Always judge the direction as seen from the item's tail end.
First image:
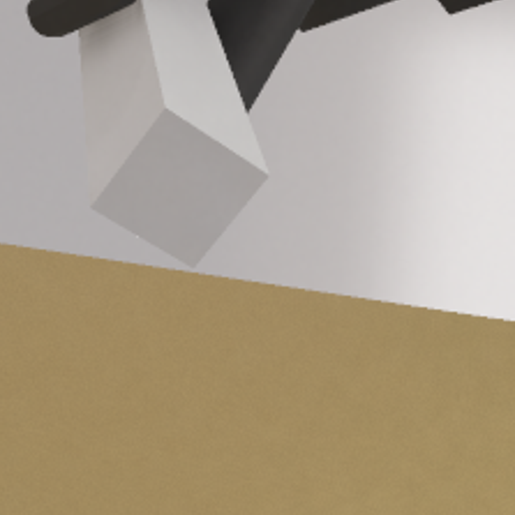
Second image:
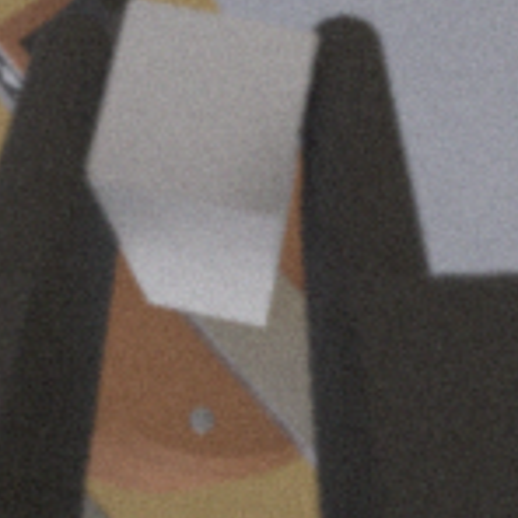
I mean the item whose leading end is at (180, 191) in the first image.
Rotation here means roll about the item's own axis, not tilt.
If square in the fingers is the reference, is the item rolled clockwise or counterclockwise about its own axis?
Clockwise
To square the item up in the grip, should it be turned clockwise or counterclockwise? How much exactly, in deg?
Counterclockwise, 12 degrees
